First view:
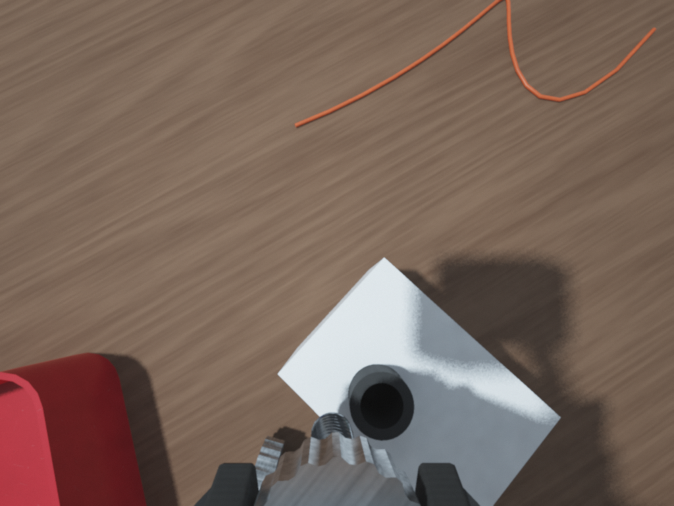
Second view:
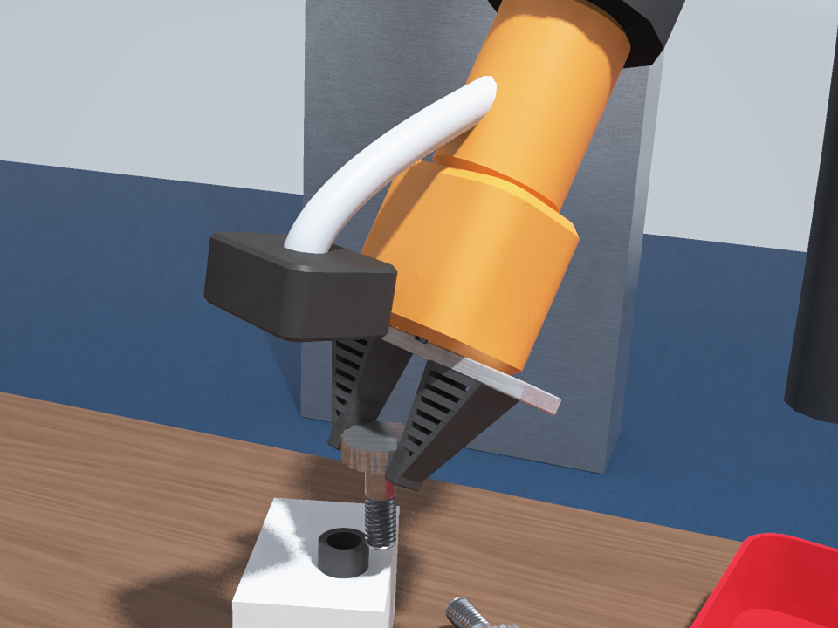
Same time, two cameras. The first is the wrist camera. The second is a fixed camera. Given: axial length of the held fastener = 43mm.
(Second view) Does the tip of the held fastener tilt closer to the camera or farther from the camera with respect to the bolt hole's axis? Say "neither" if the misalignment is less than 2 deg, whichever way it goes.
neither

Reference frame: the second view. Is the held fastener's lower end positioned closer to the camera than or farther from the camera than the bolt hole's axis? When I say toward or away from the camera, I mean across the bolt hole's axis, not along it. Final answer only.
closer

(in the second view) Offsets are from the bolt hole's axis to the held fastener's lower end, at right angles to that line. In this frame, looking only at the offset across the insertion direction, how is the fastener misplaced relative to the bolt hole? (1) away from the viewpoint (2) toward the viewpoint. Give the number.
2
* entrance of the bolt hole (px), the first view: x=381, y=405
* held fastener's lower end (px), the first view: x=331, y=433
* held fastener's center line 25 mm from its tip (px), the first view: x=334, y=487
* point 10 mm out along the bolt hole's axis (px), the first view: x=387, y=419
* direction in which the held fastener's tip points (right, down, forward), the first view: [-0.04, 0.15, 0.99]
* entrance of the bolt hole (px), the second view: x=343, y=540
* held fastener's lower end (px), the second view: x=380, y=542
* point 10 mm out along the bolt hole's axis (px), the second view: x=344, y=517
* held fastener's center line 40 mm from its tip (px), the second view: x=380, y=443
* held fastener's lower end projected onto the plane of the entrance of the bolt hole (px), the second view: x=380, y=552
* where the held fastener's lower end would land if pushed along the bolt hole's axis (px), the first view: x=332, y=426

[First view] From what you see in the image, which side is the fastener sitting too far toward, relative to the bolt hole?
The left
